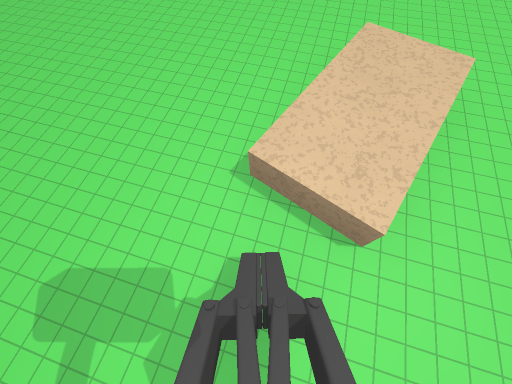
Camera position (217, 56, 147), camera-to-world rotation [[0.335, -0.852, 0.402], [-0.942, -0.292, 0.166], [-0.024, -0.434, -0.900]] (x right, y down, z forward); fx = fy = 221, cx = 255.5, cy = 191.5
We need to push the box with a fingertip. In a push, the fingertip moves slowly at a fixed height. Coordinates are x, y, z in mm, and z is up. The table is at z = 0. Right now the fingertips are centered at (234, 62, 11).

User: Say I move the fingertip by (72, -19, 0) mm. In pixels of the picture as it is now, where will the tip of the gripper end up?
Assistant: (319, 173)

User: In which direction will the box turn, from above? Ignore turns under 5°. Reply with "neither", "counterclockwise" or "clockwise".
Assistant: neither
